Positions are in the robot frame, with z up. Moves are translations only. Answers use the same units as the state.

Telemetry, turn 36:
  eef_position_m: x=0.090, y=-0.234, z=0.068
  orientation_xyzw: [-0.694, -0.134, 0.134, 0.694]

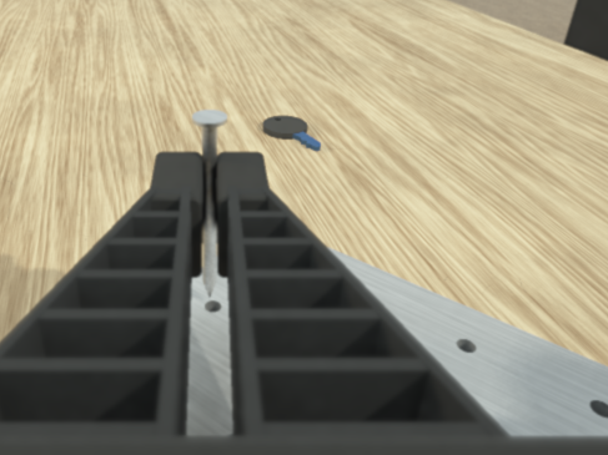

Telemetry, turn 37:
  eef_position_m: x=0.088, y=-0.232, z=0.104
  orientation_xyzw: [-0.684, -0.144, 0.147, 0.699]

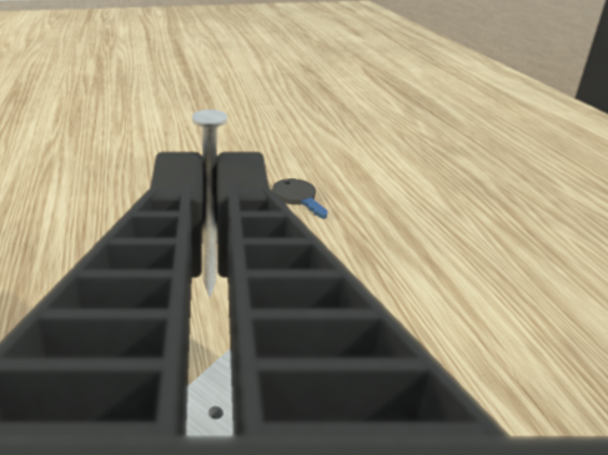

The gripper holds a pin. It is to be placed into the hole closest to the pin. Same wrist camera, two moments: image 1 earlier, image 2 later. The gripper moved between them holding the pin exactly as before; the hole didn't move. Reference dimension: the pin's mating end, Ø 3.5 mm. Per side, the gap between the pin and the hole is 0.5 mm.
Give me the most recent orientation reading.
[-0.684, -0.144, 0.147, 0.699]
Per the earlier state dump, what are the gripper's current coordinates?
x=0.088, y=-0.232, z=0.104
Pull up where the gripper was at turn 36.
x=0.090, y=-0.234, z=0.068
